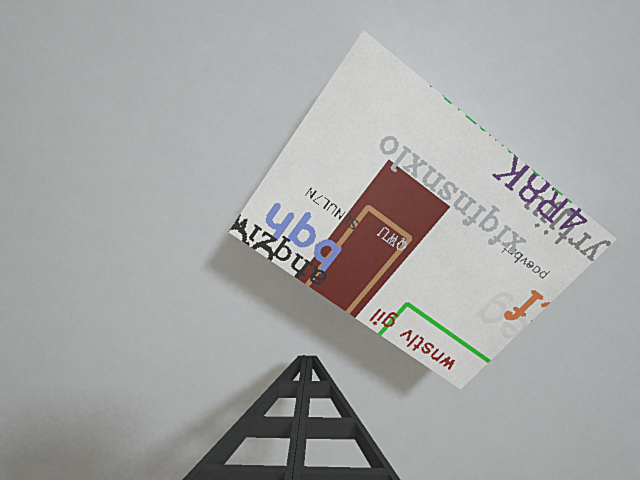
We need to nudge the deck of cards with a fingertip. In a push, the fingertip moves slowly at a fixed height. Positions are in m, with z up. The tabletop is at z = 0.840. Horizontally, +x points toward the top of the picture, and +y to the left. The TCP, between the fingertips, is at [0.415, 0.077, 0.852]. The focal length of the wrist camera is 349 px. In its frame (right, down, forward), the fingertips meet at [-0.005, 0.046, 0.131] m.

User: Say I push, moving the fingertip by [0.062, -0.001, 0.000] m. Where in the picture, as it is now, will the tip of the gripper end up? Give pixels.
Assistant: [308, 198]

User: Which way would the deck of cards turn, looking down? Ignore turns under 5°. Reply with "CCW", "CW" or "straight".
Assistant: CW
